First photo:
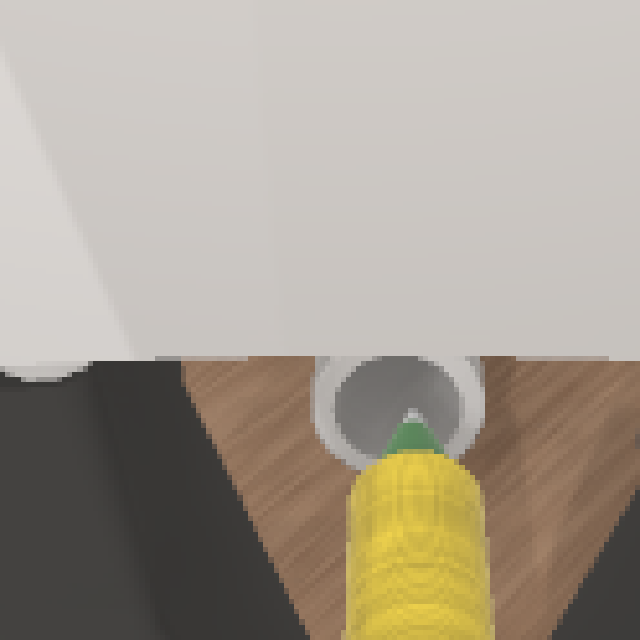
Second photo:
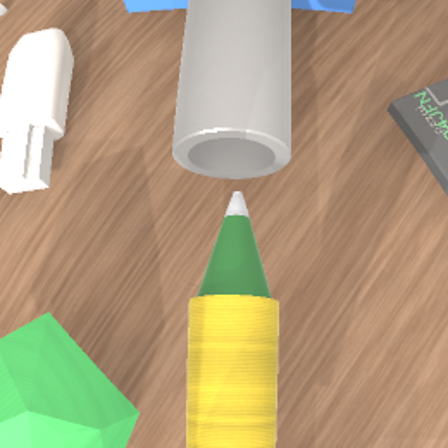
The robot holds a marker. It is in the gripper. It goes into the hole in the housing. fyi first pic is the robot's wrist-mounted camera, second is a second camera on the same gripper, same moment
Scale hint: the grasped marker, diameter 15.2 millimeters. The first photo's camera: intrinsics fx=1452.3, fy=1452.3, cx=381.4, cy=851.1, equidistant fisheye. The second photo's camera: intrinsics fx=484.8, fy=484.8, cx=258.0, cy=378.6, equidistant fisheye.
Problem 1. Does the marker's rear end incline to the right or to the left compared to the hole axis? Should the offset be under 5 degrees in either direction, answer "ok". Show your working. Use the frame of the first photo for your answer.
Leading end at (412, 415)
30 mm back along its center line: (417, 563)
If it were straight, that would be at (417, 563)
The difference has a component of 0.0 px to the left
At about 9.33 px/mm, that's 0.0 / 9.33 = 0.0 mm
Its rear end leans asin(0.0 / 30) = 0° that way
So: ok
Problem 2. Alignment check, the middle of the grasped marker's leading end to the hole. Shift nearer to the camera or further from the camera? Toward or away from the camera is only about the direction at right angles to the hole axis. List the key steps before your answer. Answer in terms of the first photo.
The first photo: leading end at (412, 415), hole at (398, 409)
The second photo: leading end at (237, 193), hole at (231, 157)
Let g be the gap along the axis, d the offset away from the first photo's camera, and s the offset to the right in the first photo
s ≈ 1.8 mm
In the first photo it looks 0.7 mm out along the axis: 0.53 g + 0.85 d - 0.01 s = 0.7
In the second photo it looks 6.4 mm out along the axis: 0.9 g + 0.42 d - 0.04 s = 6.4
Solving: g = 9.6 mm, d = -5.1 mm
So: Further
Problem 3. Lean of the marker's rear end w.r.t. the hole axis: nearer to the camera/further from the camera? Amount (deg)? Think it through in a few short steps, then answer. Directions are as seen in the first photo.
Leading end at (412, 415)
30 mm back along its center line: (417, 563)
If it were straight, that would be at (417, 563)
The difference has a component of 0.0 px further from the camera
At about 7.31 px/mm, that's 0.0 / 7.31 = 0.0 mm
Its rear end leans asin(0.0 / 30) = 0° that way
So: 0 degrees
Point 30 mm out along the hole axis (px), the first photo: (400, 547)
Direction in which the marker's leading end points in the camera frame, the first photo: [0.00, -0.76, 0.65]
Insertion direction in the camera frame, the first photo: [0.00, -0.76, 0.65]
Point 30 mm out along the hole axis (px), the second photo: (226, 310)
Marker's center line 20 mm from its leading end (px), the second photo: (234, 304)
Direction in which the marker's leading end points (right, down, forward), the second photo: [0.02, -1.00, -0.01]
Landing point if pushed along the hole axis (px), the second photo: (239, 145)
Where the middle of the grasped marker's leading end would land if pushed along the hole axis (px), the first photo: (411, 376)
